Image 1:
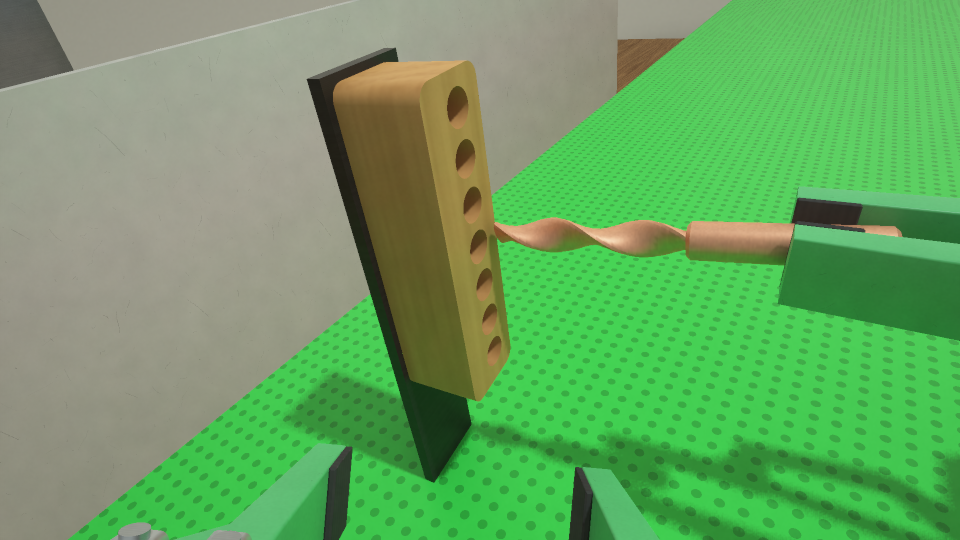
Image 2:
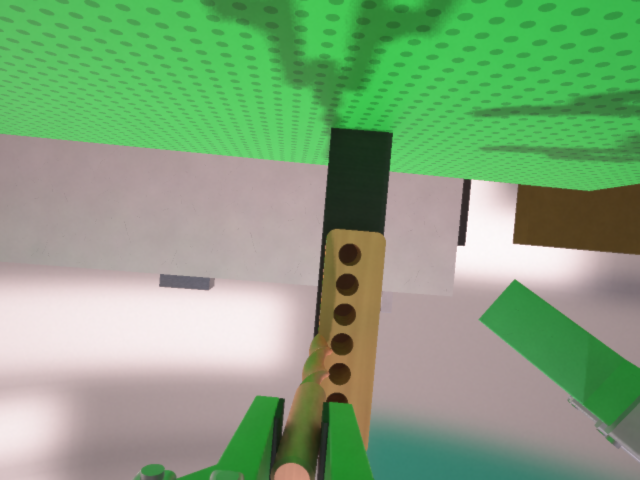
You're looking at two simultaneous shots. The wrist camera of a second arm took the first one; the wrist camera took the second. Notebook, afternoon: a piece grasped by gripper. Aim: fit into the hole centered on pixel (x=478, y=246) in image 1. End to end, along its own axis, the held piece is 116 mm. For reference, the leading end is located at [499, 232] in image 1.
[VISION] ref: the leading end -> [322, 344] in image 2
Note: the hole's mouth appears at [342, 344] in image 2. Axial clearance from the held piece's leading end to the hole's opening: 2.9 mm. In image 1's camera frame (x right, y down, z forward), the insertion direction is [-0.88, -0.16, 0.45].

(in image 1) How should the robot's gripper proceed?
Tilt the piece's tail end 5.3 degrees down in the image, pivoting on its leading end. Shift the piece 6.1 mm down in the image and 9.0 mm toward the camera. Then push it straight in.
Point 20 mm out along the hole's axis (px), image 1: [531, 255]
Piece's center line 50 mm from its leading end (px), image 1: [640, 238]
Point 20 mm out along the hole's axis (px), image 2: [343, 354]
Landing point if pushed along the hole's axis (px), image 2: [322, 342]
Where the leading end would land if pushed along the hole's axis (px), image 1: [492, 231]
